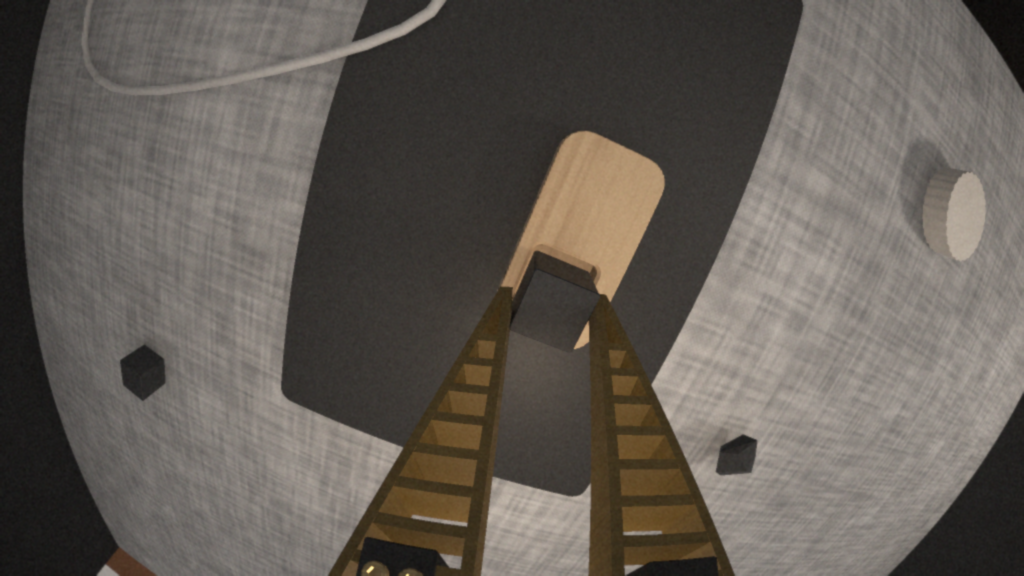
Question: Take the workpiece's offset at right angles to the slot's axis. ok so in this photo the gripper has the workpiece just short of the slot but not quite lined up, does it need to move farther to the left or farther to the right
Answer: farther to the right

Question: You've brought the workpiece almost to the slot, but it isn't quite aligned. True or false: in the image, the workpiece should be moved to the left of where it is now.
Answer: False

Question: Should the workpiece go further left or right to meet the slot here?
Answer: right

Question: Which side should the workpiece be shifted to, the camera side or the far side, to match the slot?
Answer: The far side, 2 mm.

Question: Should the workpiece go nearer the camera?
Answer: No

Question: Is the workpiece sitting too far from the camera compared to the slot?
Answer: No

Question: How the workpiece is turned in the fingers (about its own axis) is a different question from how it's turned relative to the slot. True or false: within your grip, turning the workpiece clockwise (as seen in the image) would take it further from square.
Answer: True

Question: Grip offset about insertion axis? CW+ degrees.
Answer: +19°
